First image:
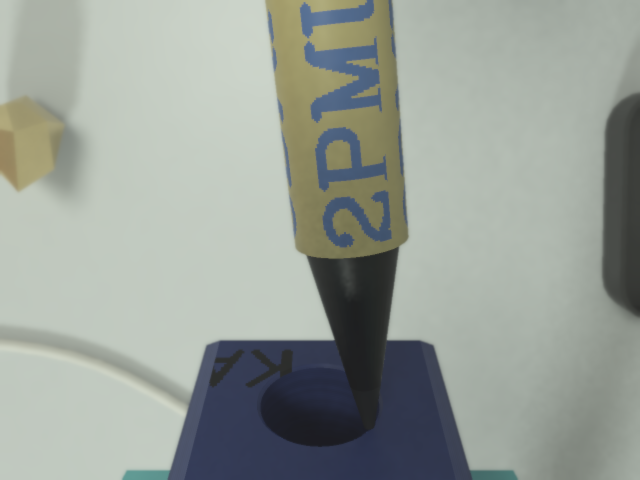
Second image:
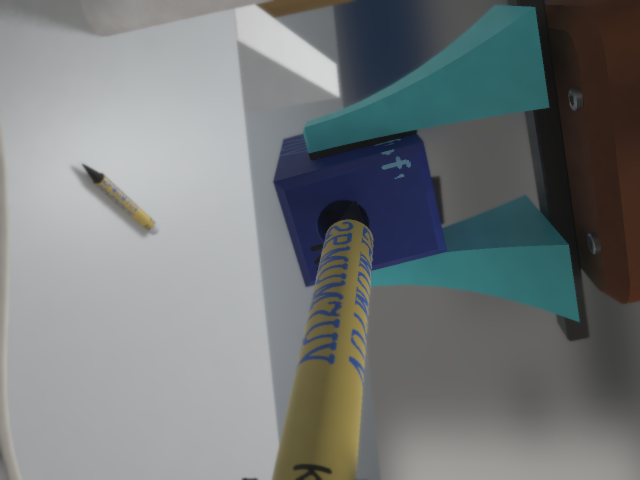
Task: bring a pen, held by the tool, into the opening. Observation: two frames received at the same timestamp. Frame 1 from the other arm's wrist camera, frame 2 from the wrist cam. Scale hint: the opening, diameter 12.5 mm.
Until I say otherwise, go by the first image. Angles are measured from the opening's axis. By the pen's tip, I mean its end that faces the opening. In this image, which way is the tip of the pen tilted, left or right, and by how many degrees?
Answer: Right, 6 degrees
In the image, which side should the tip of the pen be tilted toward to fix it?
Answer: Left
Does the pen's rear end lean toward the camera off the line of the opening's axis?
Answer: no
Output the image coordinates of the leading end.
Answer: [369, 426]
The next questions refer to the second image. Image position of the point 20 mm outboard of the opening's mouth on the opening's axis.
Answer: [347, 256]
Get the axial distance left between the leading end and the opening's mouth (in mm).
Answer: 0.2 mm
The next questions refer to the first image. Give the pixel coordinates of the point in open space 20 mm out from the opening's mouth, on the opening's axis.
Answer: [319, 226]
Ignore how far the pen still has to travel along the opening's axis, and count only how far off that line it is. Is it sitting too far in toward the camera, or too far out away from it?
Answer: Too far in toward the camera
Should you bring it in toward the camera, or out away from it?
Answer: Out away from it
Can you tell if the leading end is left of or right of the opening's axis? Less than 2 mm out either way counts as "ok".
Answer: right
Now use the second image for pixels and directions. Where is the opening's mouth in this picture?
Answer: [343, 225]
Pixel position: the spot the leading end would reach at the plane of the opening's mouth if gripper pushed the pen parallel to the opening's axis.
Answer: [354, 202]
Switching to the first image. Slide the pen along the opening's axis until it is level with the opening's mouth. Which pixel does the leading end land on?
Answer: [369, 428]
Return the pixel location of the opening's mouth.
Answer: [319, 401]
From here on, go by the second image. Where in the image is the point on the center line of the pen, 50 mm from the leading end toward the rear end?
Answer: [336, 329]
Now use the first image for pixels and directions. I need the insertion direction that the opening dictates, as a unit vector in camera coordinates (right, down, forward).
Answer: [0.00, 0.91, 0.42]
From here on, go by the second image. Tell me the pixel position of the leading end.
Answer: [354, 202]
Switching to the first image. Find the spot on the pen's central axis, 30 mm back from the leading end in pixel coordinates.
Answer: [340, 119]
